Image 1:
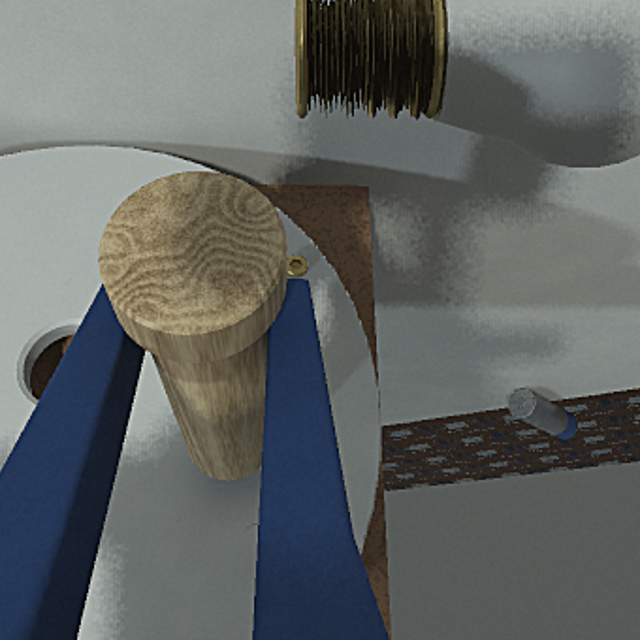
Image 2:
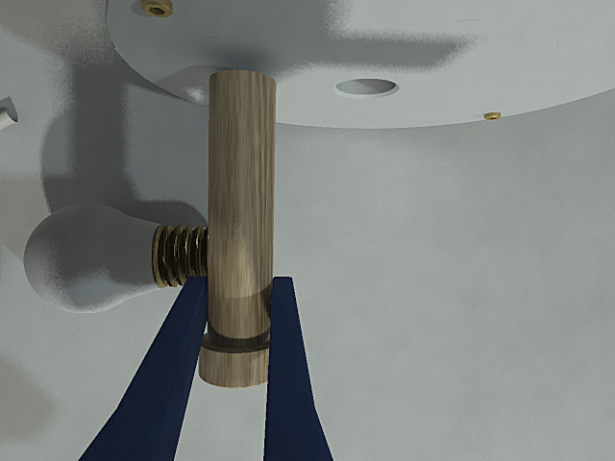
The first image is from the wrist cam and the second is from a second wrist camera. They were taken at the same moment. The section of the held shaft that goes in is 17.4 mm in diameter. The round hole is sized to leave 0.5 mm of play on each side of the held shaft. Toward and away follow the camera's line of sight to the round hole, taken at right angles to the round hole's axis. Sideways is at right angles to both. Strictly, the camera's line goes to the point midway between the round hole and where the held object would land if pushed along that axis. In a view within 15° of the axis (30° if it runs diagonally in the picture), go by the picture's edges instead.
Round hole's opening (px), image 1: (66, 362)
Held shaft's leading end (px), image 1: (230, 435)
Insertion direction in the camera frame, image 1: [-0.06, 0.55, 0.83]
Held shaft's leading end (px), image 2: (243, 81)
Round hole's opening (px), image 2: (365, 89)
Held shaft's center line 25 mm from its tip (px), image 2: (241, 176)
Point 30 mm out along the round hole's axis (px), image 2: (362, 185)
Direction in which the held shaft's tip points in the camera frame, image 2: [0.02, -1.00, -0.05]
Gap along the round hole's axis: 4.4 mm
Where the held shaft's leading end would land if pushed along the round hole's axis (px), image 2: (243, 64)
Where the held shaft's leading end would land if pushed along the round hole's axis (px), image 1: (231, 441)

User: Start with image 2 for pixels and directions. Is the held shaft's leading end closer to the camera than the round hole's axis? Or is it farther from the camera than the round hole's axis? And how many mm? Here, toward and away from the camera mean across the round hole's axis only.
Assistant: 19.0 mm closer

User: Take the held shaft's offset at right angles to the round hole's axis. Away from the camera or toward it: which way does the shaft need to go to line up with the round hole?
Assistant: away

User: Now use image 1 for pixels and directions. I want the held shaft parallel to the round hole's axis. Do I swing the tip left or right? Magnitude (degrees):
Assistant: 0°
